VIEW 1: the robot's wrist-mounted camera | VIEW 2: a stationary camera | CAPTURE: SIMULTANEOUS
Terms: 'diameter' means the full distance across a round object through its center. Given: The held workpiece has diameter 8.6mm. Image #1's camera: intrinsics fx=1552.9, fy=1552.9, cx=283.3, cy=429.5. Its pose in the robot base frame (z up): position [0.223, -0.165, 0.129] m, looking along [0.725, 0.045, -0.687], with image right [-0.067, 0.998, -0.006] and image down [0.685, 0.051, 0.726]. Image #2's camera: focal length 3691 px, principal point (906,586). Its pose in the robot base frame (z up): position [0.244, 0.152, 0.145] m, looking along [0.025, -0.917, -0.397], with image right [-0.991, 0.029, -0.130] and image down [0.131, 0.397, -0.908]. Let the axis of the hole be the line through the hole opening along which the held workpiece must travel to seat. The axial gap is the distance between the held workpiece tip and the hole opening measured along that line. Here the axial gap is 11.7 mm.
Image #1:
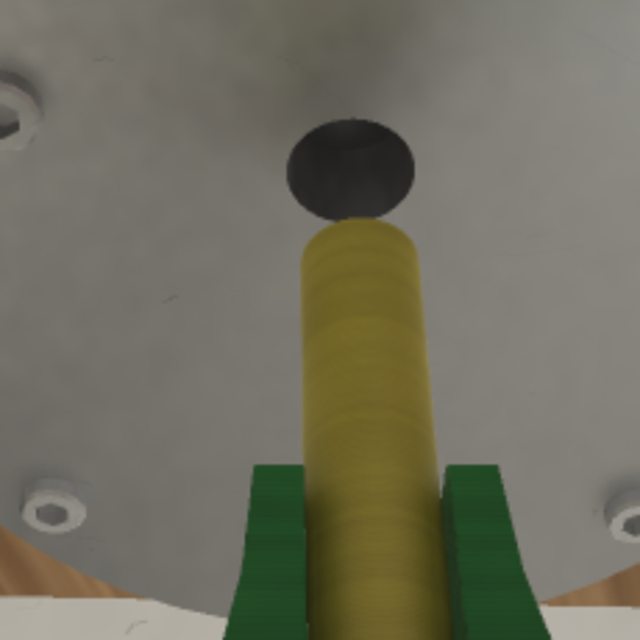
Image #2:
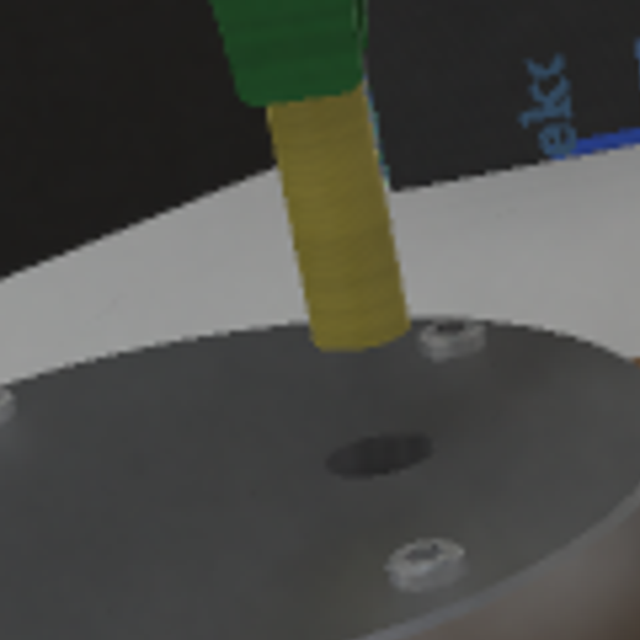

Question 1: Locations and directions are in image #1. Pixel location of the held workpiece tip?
(359,264)
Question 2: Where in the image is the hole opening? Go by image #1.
(350,172)
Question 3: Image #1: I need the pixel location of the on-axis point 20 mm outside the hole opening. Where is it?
(357,349)
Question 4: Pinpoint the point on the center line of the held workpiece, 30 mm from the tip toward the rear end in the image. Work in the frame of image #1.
(376,593)
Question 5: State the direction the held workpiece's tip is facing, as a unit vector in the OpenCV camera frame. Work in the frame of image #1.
[0.00, -0.72, 0.69]
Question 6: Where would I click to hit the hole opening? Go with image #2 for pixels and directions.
(380,454)
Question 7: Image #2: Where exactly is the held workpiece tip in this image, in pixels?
(362,332)
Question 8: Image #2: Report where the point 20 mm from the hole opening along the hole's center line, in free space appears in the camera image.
(337,242)
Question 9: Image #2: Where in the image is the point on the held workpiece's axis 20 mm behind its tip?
(318,113)
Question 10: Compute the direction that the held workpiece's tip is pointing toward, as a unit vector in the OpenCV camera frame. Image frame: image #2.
[0.13, 0.91, 0.40]
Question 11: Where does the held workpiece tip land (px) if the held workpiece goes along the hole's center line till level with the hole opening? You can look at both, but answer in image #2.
(386,455)
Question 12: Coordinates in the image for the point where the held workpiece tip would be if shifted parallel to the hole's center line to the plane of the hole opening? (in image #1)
(355,166)
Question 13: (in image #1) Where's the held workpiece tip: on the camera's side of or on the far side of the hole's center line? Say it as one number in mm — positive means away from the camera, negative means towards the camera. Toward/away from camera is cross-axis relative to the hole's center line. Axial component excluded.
-0.5
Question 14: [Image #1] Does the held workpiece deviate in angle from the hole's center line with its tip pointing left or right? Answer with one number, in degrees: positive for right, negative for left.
0
